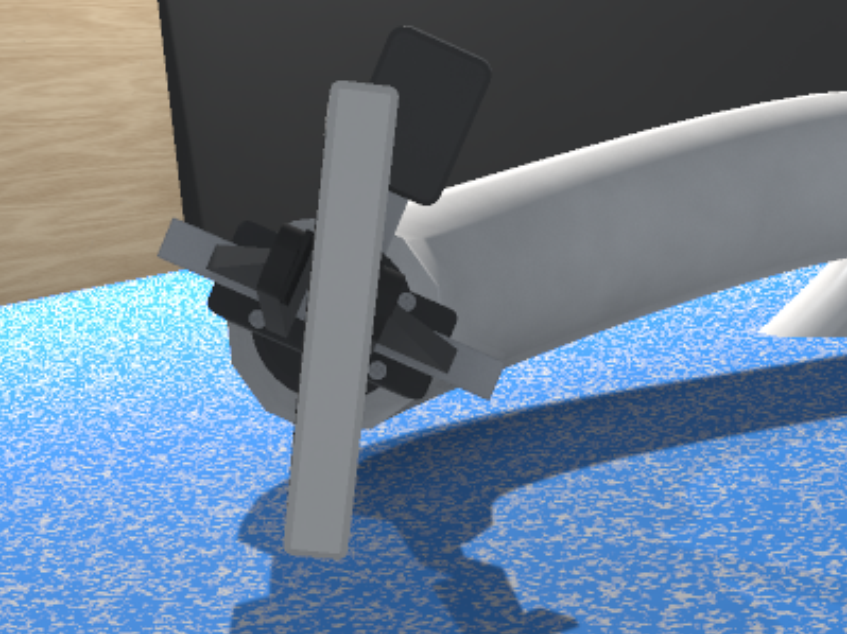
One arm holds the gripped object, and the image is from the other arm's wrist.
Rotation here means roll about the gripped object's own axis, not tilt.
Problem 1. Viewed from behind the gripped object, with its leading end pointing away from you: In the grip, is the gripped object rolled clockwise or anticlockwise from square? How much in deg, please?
17 degrees clockwise

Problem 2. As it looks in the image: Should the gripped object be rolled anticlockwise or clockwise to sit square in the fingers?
Clockwise

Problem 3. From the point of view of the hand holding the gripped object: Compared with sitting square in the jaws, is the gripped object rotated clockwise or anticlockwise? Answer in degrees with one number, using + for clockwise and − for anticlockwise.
+17

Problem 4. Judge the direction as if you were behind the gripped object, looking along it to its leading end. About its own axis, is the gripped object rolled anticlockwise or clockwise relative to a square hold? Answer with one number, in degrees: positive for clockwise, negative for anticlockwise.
+17
